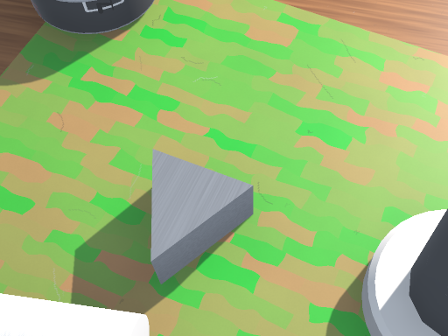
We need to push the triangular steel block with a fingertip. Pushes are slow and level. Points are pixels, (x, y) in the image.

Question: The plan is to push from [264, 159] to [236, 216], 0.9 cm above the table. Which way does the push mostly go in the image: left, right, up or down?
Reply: down

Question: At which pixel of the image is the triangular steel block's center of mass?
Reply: [189, 211]

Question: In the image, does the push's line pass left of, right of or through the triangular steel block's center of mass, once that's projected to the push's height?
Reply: Right of it

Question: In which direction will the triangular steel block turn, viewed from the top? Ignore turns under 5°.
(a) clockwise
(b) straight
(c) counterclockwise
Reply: a
